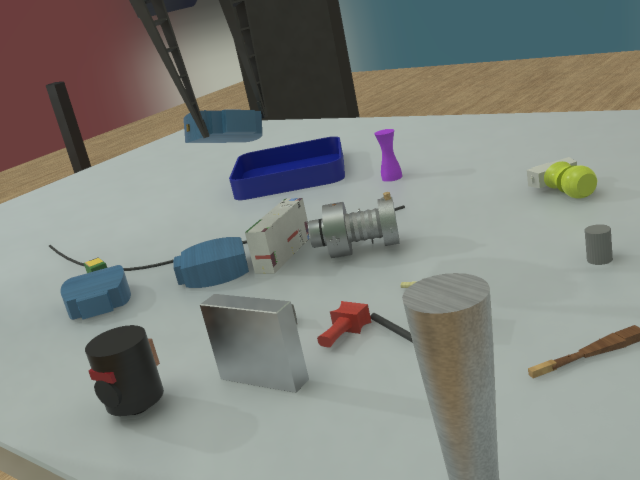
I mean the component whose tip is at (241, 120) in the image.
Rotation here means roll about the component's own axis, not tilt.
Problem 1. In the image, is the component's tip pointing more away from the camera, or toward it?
toward

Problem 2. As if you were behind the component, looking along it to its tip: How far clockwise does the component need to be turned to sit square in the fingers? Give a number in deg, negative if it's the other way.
+17
